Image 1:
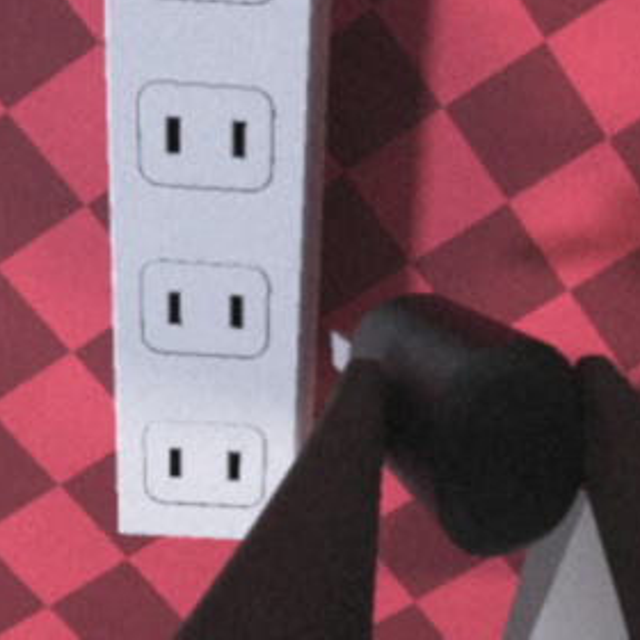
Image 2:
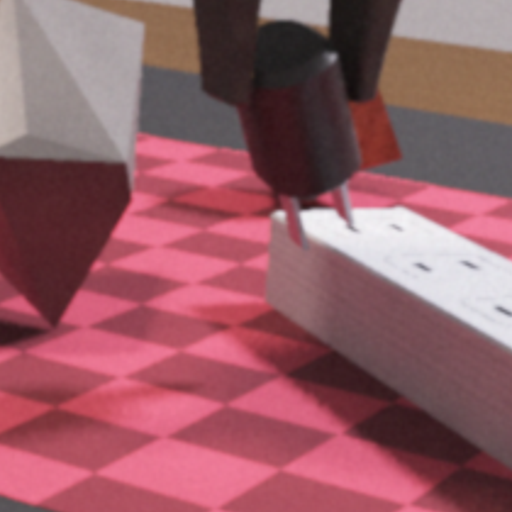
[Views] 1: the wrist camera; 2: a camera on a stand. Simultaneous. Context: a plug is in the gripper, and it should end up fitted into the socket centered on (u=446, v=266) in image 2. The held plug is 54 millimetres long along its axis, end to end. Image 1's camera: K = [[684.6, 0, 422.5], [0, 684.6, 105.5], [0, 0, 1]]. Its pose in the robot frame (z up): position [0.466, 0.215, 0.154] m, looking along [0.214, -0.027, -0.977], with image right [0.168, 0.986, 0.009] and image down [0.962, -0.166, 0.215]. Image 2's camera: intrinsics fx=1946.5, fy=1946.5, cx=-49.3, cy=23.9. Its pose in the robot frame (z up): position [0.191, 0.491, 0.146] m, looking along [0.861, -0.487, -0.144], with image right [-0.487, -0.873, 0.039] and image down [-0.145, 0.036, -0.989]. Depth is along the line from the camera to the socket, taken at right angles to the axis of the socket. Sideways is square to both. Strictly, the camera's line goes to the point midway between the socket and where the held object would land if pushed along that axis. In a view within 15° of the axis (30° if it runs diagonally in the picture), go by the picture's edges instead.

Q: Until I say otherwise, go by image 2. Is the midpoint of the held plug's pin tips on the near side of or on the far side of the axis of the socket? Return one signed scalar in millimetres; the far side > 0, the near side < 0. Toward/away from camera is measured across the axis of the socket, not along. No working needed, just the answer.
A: -17.7

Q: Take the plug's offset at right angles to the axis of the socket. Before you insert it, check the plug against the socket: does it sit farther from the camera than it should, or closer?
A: Closer

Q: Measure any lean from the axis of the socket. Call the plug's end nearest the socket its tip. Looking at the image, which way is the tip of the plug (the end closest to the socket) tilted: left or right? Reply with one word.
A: right

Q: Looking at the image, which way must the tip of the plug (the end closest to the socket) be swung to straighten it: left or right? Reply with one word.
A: left

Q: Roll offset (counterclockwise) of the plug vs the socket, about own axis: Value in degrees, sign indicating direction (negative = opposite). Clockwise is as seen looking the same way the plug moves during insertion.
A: 5

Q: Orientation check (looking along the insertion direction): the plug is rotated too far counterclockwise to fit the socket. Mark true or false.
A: True

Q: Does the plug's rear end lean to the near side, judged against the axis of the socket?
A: Yes

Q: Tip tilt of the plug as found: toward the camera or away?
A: As found, the tip is tilted 26° away from the camera.
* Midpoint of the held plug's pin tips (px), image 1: (367, 339)
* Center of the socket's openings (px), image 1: (205, 310)
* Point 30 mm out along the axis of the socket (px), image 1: (149, 403)
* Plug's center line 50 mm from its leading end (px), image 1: (507, 442)
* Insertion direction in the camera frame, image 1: [-0.01, -0.22, 0.98]
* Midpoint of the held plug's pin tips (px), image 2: (323, 232)
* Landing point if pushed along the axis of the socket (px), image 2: (320, 272)
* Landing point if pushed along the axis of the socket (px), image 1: (371, 313)

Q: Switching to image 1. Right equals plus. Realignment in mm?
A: -32.3 mm

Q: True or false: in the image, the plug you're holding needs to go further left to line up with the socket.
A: True
